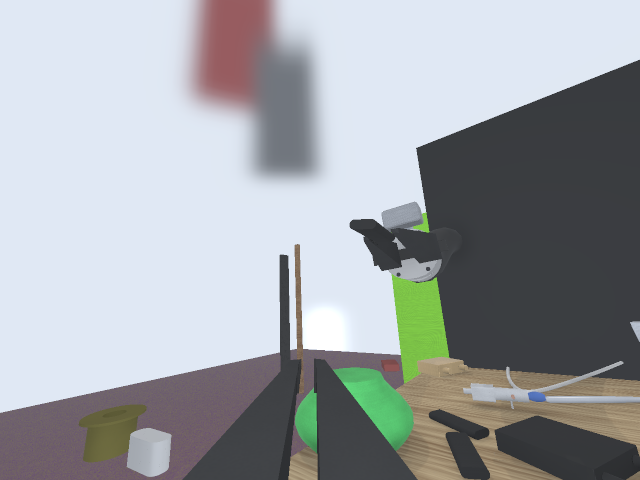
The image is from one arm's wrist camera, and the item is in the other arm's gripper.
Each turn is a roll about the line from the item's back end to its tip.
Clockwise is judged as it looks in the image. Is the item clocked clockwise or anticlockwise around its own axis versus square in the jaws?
Clockwise
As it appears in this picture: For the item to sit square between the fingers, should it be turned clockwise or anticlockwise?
Anticlockwise
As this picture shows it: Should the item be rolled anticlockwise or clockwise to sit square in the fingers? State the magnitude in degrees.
Anticlockwise, 14°
